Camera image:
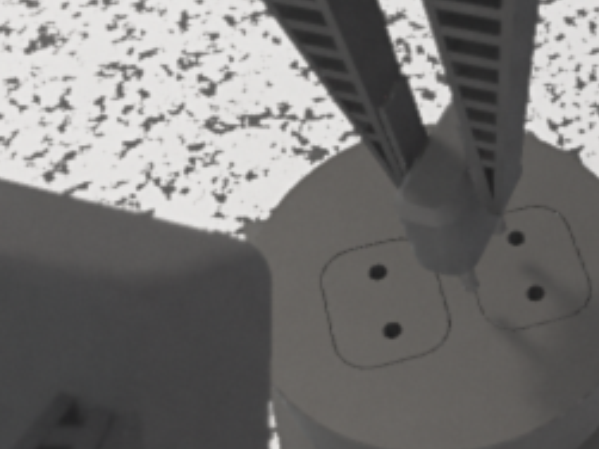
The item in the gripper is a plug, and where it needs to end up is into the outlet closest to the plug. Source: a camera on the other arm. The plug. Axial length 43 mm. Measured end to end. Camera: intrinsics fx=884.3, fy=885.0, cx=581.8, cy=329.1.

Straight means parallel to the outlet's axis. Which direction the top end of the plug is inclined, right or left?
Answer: It is inclined to the left.
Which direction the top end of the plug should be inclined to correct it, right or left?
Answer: It should be inclined to the right.
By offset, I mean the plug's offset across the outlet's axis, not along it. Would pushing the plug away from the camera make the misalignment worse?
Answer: No
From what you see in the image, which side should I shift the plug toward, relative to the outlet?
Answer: The right
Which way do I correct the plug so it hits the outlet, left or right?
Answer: right
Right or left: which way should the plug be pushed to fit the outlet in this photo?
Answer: It should be pushed to the right.
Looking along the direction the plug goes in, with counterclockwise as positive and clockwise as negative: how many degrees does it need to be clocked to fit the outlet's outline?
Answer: 37.7°
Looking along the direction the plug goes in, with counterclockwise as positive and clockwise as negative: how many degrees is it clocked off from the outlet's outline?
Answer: -37.7°
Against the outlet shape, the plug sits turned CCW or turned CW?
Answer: CW
